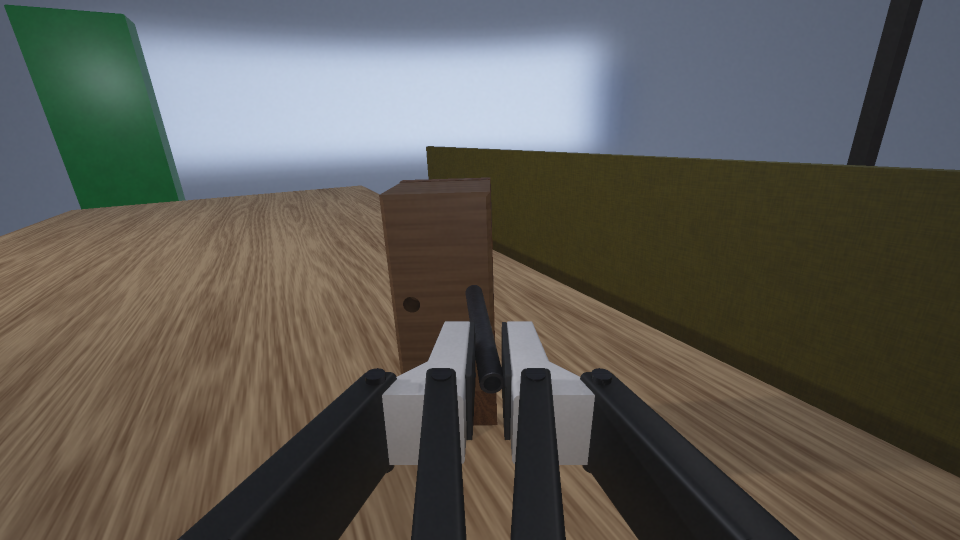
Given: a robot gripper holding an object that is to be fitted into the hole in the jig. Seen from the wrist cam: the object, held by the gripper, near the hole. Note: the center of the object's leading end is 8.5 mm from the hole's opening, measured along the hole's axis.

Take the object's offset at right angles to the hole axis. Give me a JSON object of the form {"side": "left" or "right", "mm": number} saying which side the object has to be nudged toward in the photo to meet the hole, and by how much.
{"side": "left", "mm": 24}

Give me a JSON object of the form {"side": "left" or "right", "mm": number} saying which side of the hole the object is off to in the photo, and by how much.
{"side": "right", "mm": 24}

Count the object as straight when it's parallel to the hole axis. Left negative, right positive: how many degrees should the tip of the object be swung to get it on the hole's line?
7°

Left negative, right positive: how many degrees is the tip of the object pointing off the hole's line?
-7°

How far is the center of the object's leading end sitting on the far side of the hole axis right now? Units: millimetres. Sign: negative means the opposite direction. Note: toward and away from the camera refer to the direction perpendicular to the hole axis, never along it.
-17

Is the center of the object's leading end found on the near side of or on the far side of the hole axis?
Near side

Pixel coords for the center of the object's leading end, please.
(473, 292)

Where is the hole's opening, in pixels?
(411, 304)

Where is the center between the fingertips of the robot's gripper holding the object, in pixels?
(488, 349)

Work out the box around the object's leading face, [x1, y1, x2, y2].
[465, 284, 482, 300]

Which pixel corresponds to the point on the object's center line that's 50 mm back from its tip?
(488, 362)

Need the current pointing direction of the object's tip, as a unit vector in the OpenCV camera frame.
[-0.12, -0.37, 0.92]

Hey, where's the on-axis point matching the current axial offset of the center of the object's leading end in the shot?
(407, 313)

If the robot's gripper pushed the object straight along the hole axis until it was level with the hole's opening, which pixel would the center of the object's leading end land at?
(474, 285)

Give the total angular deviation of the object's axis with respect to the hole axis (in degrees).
7°
